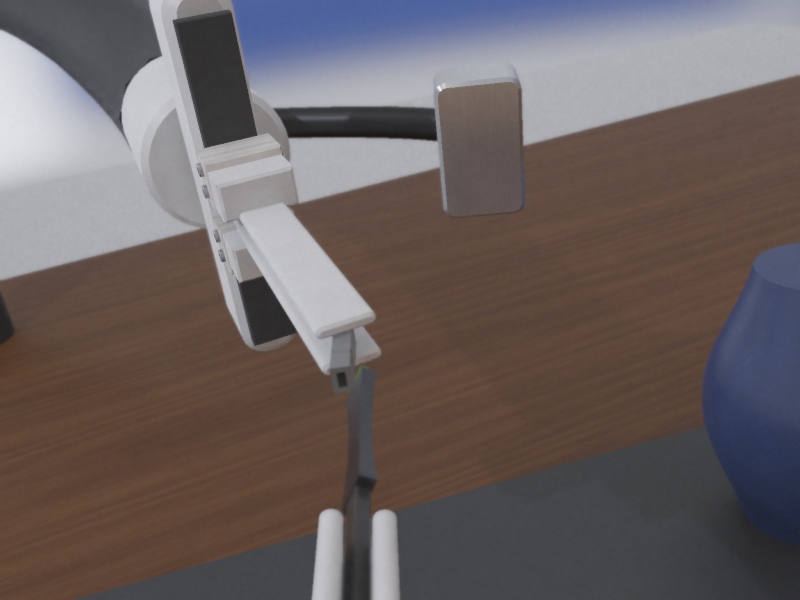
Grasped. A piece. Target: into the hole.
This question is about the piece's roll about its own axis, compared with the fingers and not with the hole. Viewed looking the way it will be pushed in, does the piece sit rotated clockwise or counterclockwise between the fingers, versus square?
clockwise
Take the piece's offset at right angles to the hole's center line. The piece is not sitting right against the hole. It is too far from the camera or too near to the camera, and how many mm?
Too near to the camera, by 7 mm.
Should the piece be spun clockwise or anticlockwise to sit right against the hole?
anticlockwise
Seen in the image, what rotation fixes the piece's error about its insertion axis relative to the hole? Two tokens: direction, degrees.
anticlockwise 30
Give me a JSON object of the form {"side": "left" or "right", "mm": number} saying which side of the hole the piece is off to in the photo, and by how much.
{"side": "right", "mm": 4}
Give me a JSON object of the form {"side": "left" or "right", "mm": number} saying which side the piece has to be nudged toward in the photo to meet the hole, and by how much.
{"side": "left", "mm": 4}
